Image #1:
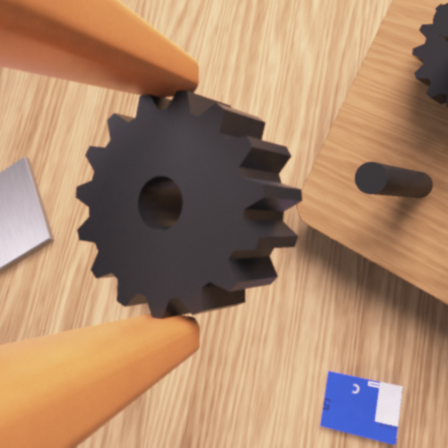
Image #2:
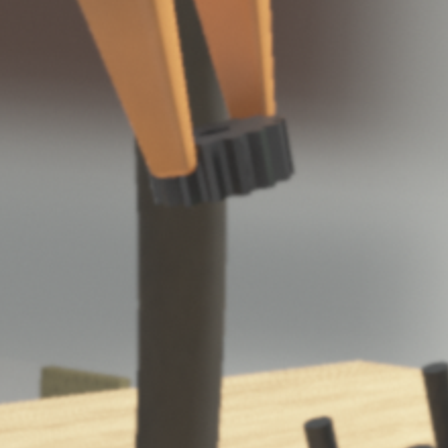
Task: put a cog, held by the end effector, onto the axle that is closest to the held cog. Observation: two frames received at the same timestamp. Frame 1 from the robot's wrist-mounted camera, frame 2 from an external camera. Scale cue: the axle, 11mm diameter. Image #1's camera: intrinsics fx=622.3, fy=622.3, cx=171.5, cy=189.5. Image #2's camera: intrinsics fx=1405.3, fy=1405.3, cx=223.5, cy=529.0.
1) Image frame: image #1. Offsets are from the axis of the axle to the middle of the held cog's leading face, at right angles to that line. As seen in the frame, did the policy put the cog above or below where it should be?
Below
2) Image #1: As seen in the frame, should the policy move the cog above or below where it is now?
Above
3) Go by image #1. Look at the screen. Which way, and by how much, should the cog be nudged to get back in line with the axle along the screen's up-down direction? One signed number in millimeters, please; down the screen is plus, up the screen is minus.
-11.0 mm
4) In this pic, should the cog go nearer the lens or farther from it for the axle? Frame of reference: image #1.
Nearer
